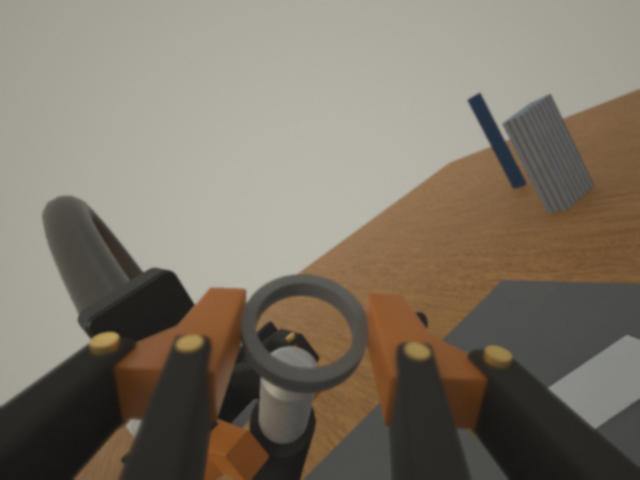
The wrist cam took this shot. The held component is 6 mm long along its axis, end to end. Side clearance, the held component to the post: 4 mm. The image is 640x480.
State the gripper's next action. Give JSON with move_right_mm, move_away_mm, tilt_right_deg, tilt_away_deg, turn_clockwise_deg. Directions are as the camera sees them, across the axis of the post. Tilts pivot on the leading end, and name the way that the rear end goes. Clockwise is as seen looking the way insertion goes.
{"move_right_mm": -2.0, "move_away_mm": -0.7, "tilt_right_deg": 0, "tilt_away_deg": 0, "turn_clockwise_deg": 0}
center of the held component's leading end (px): (304, 334)
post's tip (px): (290, 368)
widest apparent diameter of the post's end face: 45 px
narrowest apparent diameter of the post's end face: 41 px
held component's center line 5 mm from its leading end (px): (306, 322)
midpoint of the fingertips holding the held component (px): (306, 310)
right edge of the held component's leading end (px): (364, 343)
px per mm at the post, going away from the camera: 3.3
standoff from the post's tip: 17 mm
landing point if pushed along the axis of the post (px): (298, 367)
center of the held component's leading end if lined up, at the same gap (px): (296, 335)
